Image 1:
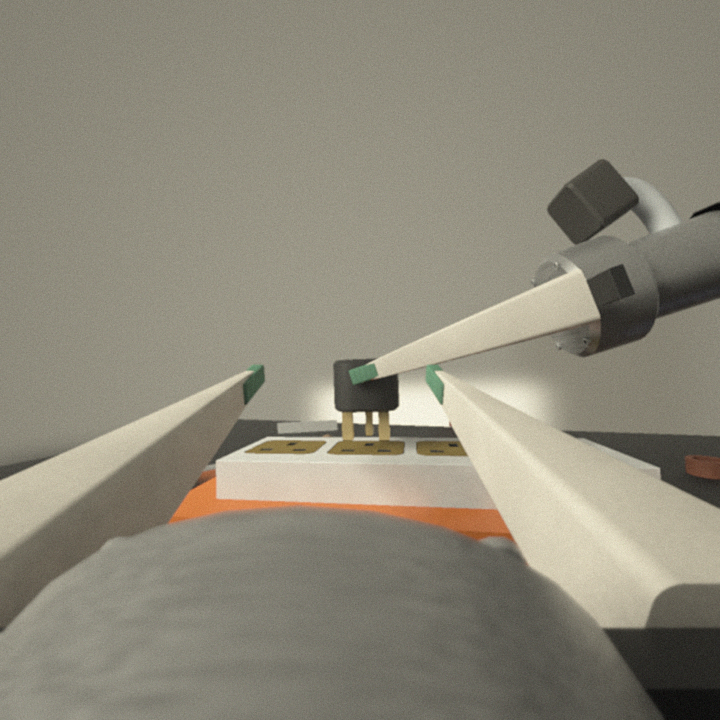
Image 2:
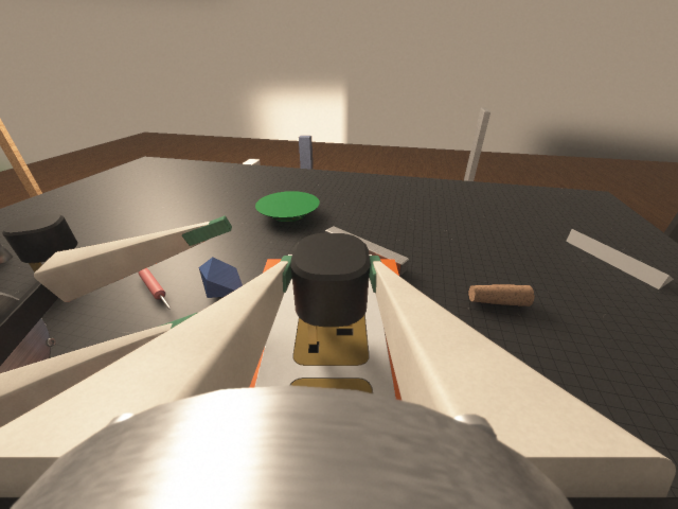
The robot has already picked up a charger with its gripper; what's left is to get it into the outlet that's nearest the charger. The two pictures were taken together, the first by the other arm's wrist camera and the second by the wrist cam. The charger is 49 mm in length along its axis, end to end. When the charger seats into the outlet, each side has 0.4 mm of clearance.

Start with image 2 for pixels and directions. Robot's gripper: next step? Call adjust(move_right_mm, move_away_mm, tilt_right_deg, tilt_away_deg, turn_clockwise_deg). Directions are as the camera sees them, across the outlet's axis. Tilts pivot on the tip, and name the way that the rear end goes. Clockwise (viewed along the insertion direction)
adjust(0.0, 0.4, 0, 0, 0)

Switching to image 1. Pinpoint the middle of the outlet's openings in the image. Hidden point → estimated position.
[367, 447]

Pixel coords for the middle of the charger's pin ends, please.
[368, 437]

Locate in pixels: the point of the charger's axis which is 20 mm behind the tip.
[367, 405]

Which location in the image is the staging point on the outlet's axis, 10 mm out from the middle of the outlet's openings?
[367, 431]

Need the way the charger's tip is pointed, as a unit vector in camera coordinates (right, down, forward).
[0.03, 1.00, -0.03]

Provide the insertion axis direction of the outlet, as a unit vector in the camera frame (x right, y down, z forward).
[0.03, 1.00, -0.03]

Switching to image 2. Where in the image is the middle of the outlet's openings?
[331, 331]

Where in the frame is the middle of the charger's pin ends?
[331, 324]

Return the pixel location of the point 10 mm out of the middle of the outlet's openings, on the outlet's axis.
[331, 319]

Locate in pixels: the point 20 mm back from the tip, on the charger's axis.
[331, 297]

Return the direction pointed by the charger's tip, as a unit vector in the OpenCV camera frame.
[0.00, 0.84, 0.55]

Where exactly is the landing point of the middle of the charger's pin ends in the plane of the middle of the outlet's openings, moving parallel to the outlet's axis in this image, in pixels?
[331, 332]

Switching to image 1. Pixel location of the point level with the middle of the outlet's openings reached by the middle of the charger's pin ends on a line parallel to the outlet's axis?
[368, 447]
